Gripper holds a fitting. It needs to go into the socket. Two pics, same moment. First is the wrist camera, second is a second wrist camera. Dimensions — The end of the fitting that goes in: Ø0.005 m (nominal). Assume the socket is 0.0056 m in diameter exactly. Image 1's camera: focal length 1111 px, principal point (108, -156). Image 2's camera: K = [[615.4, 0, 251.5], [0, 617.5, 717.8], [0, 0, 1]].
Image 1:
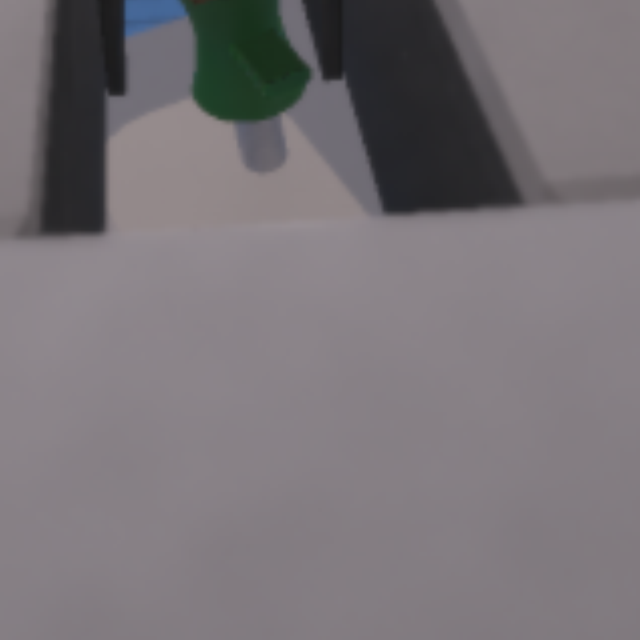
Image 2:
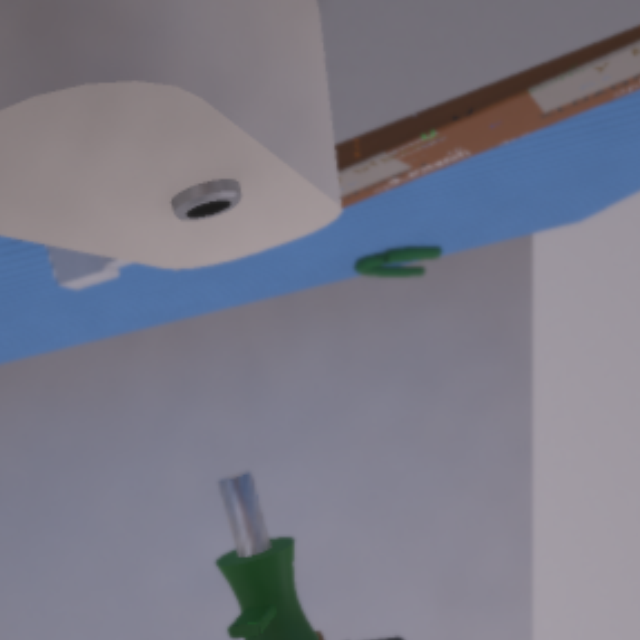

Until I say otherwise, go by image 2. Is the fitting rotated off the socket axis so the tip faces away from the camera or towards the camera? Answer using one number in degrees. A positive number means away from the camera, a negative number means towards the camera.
0
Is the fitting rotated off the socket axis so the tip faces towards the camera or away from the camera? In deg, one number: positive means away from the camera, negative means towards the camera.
0
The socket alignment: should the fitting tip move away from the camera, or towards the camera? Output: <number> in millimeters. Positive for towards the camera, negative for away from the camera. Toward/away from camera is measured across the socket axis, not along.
-5
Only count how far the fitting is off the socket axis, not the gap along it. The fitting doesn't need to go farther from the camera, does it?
Yes, it does.
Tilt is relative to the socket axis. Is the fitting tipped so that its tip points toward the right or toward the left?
Its tip points toward the left.
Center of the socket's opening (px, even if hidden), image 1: (252, 310)
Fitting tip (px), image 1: (264, 156)
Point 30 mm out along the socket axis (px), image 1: (228, 126)
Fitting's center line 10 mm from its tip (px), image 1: (249, 85)
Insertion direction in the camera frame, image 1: [0.15, 0.88, 0.46]
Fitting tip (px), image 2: (234, 476)
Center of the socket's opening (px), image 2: (208, 209)
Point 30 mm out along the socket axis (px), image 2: (258, 469)
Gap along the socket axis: 30 mm
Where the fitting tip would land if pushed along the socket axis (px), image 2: (177, 205)
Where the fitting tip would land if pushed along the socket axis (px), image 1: (286, 341)
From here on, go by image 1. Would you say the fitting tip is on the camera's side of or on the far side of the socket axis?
Camera's side
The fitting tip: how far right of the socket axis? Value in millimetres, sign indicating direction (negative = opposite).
+3
